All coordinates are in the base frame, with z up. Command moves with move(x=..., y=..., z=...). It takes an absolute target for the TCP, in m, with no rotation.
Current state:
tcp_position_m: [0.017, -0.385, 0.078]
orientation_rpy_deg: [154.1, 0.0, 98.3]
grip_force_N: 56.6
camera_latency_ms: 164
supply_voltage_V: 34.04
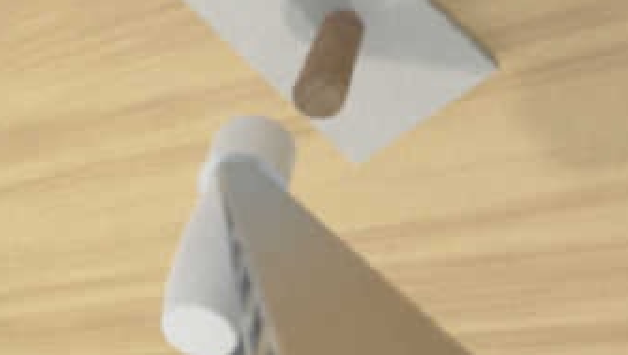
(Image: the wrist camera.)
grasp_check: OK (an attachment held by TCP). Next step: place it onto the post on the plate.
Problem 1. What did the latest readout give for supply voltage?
34.04 V
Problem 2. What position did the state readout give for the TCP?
[0.017, -0.385, 0.078]
